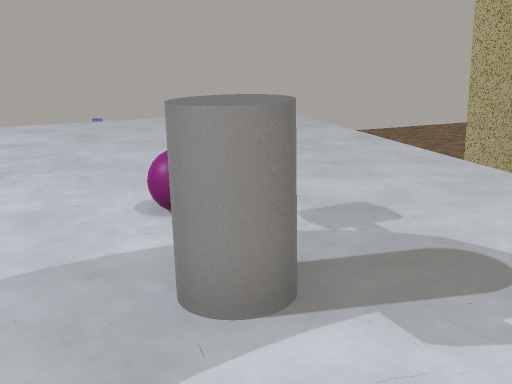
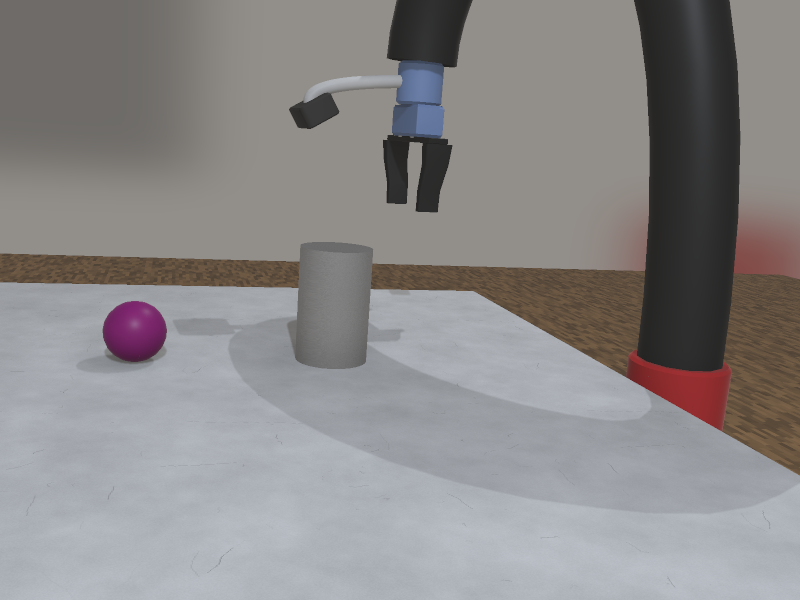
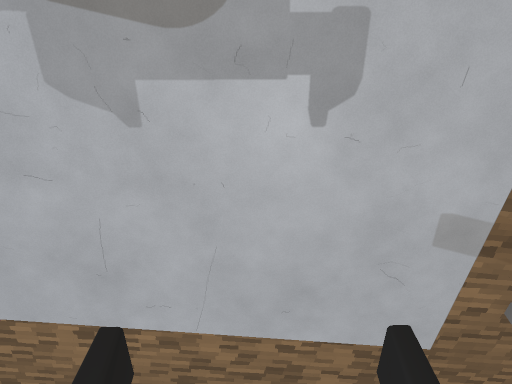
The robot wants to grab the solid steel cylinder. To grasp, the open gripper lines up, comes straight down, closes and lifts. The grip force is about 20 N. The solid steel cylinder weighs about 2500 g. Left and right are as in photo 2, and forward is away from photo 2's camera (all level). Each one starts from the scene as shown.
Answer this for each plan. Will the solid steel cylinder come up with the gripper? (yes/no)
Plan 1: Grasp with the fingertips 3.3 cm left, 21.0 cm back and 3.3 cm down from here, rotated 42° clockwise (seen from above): no
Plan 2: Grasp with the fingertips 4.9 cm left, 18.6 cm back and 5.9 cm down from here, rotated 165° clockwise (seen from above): no
